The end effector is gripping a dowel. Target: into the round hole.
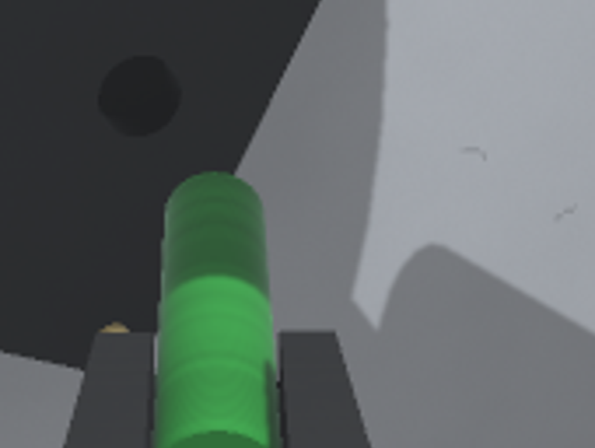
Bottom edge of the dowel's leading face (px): (215, 260)
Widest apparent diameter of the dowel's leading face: 100 px
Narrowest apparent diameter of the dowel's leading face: 88 px
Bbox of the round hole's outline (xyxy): [98, 55, 181, 137]
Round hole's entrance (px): (140, 97)
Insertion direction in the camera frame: [-0.35, -0.54, 0.77]
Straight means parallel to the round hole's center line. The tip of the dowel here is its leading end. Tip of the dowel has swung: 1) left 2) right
2
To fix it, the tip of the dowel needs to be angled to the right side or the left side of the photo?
It needs to be angled to the left side.
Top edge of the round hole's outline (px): (138, 55)
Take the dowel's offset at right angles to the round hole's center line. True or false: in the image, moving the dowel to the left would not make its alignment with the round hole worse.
False
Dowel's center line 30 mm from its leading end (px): (216, 392)
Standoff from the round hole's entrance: 31 mm
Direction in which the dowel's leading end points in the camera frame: [-0.02, -0.57, 0.82]
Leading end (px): (214, 217)
